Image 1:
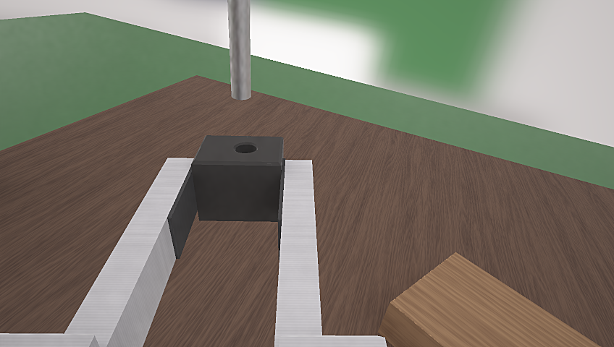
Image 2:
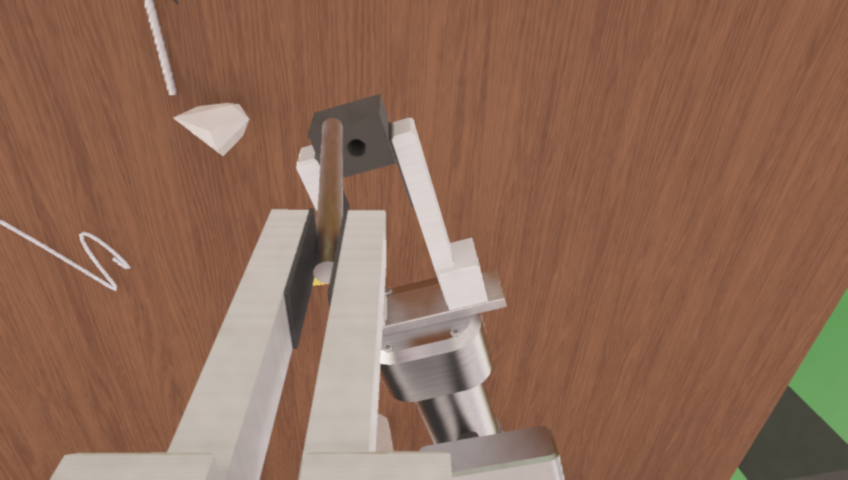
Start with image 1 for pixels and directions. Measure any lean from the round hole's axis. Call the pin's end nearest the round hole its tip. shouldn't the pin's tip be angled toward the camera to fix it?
yes

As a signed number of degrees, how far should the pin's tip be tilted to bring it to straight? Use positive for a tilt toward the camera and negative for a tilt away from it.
+5°

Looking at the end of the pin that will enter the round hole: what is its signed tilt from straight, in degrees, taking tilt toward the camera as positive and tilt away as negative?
-5°

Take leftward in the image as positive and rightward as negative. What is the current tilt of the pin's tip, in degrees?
2°

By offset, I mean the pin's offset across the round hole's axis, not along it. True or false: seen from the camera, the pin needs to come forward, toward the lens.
True
